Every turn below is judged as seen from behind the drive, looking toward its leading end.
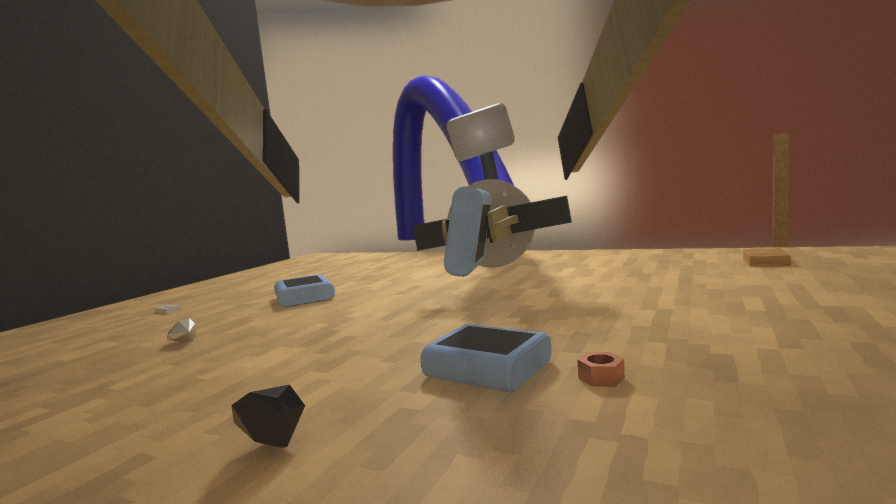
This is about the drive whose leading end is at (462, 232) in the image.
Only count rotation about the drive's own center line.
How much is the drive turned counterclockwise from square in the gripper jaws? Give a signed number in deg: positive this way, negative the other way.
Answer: 19
